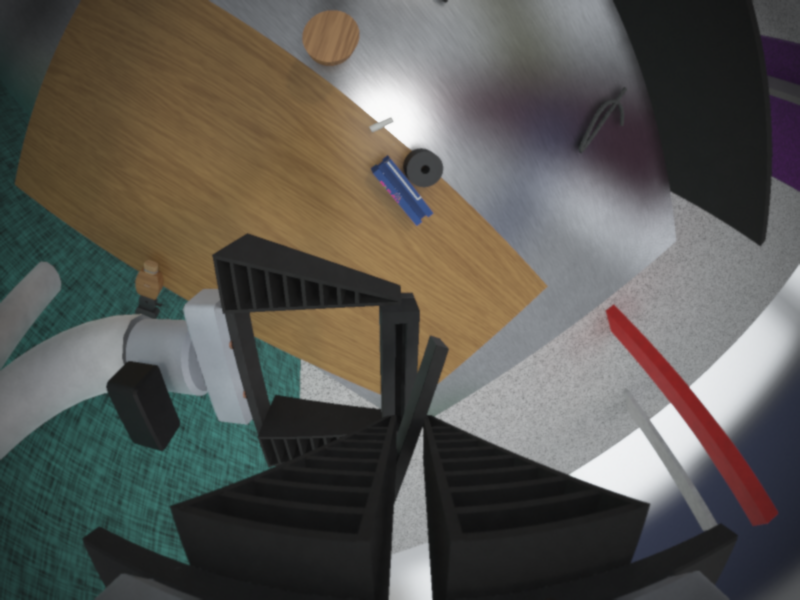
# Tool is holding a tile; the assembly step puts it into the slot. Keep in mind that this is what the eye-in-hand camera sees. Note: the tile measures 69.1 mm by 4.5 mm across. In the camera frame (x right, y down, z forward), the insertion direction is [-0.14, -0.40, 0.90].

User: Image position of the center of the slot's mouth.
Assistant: (400, 384)
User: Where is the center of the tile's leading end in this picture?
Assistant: (410, 409)
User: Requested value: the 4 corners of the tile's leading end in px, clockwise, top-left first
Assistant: (429, 335), (439, 338), (393, 475), (384, 472)
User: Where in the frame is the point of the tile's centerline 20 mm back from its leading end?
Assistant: (411, 425)
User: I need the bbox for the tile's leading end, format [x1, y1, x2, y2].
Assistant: [384, 335, 439, 475]
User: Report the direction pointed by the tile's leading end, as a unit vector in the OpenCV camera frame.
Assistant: [0.00, 0.01, 1.00]
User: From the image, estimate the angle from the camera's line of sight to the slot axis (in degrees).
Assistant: 38°
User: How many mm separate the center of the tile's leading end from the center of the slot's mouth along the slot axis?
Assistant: 23.9 mm
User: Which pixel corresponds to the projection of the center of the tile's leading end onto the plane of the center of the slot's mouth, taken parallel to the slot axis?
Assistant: (403, 378)
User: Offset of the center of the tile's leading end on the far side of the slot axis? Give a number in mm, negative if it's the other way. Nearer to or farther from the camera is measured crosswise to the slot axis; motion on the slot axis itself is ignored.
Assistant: -3.5
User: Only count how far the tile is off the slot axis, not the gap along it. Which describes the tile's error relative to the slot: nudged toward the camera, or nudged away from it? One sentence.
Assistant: It's nudged toward the camera.
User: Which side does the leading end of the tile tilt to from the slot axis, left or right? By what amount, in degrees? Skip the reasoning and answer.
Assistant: Right, 4°
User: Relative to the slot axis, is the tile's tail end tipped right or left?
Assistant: Left
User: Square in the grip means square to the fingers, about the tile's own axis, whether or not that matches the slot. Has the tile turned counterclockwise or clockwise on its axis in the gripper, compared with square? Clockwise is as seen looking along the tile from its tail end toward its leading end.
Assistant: Clockwise
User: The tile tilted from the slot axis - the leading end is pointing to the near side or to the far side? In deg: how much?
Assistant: Far side, 25°
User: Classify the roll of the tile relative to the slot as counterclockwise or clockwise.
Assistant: Clockwise
